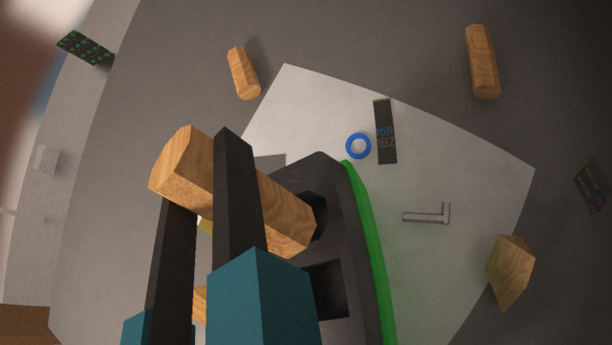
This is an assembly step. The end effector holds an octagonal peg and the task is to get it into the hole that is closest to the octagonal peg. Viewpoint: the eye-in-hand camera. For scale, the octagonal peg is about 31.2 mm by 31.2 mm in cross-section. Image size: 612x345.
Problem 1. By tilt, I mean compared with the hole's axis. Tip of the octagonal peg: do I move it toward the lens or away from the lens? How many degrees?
Away from the lens, 14°
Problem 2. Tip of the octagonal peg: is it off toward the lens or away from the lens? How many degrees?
Toward the lens, 14°
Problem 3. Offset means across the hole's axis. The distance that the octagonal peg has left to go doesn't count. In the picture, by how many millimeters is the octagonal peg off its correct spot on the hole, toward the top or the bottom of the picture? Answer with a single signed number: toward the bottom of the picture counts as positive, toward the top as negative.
+9.2 mm
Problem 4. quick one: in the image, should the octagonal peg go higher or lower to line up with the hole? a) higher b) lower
a
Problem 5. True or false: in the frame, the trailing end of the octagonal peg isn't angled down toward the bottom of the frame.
True
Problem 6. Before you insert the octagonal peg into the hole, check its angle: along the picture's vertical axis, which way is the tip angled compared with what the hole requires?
Down
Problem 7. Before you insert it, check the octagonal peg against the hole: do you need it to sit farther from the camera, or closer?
Farther
